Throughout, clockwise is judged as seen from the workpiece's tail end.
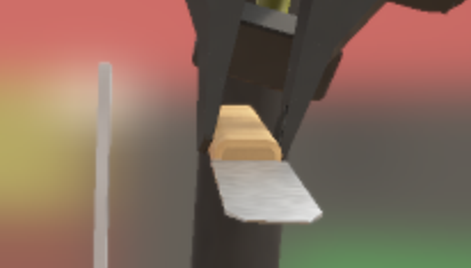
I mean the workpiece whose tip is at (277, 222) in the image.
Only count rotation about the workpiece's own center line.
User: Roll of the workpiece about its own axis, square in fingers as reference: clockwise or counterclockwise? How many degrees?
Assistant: 15° clockwise
